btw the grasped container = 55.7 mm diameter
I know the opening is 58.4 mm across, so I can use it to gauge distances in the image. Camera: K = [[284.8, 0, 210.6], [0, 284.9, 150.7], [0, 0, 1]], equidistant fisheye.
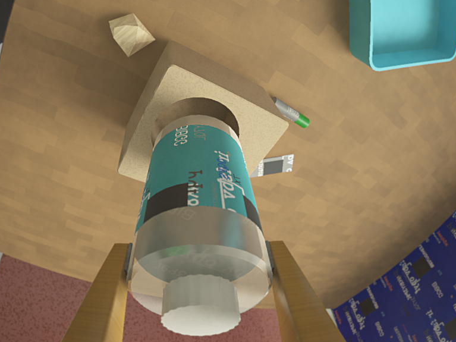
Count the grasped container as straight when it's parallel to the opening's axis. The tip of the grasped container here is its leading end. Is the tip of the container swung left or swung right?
It's swung right.
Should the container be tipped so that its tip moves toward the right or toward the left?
Its tip should move toward the left.
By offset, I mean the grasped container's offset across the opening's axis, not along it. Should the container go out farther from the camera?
No
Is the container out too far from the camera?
Yes
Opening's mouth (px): (195, 137)
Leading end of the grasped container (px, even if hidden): (197, 153)
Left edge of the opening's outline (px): (152, 144)
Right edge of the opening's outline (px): (239, 130)
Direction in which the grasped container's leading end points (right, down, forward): [-0.05, -0.53, 0.85]
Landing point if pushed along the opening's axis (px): (195, 143)
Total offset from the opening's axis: 5 mm
